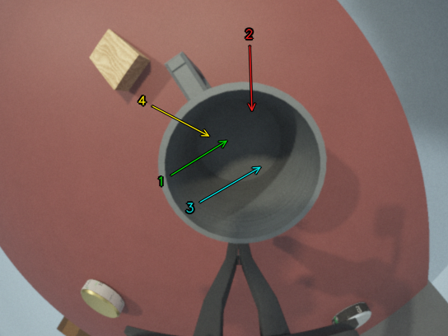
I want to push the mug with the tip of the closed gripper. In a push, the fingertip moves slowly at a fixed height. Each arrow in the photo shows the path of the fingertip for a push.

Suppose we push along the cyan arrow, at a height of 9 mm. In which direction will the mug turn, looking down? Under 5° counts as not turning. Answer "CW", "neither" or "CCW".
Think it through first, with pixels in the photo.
The push goes from (199, 202) to (259, 167).
In the photo, it goes mostly right.
The center of mass is at (236, 143). Projected to the push's height, it's at (235, 137).
The push's line passes below the center of mass.
Pushing right, below the center of mass, turns it counterclockwise.
Answer: CCW
